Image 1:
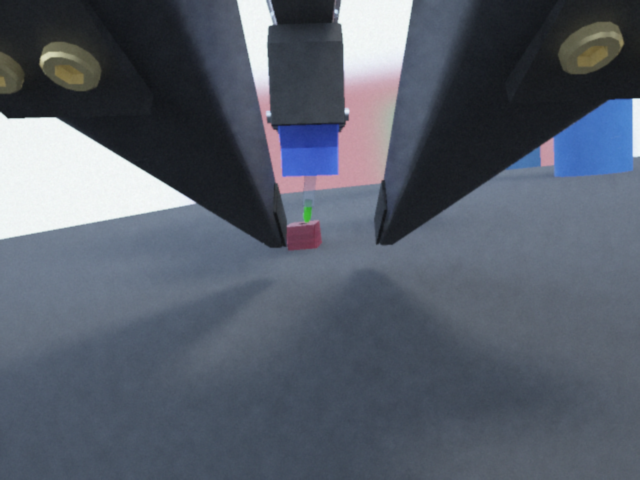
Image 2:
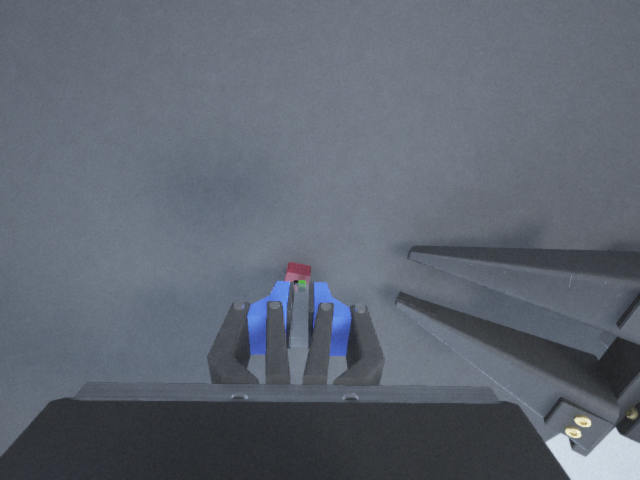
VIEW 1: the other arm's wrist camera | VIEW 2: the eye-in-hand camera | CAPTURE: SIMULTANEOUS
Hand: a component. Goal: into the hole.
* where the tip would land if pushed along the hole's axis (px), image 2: (302, 280)
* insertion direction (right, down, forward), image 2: [-0.01, -0.51, 0.86]
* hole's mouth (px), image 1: (302, 223)
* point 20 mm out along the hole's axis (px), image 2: (294, 306)
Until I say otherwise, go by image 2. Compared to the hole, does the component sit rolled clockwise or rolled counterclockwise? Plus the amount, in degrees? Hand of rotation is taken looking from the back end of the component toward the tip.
Hard to tell from this view: somewhere between 1 deg counterclockwise and 33 deg counterclockwise. I'd look again from closer, or from another side.
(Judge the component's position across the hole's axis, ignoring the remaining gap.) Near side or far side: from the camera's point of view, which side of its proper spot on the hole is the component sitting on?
Near side
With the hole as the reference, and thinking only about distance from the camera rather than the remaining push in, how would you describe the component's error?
Closer to the camera than the target
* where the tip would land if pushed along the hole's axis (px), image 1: (307, 223)
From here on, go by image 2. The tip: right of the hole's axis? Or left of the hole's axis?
right
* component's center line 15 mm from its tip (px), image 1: (309, 188)
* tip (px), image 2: (302, 281)
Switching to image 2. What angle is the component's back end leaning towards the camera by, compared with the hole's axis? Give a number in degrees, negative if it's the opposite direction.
12
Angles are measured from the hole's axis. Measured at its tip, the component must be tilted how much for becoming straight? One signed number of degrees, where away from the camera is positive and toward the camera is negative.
-12°
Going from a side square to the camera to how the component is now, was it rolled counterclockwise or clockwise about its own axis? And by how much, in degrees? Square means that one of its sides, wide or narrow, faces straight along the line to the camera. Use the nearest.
Unclear from this view: somewhere between 25 deg clockwise and 16 deg counterclockwise. A closer look or another angle would help.
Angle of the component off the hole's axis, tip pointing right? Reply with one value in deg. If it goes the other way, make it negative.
0
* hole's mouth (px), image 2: (296, 282)
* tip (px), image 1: (306, 222)
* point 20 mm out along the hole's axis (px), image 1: (297, 179)
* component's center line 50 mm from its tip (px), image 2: (299, 337)
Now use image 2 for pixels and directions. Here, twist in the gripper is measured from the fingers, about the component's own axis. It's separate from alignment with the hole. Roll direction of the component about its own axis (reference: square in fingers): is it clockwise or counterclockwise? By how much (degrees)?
Unclear from this view: probably between 9 deg clockwise and 22 deg counterclockwise. I'd look again from closer, or from another side.
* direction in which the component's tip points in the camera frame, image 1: [-0.09, 0.98, 0.17]
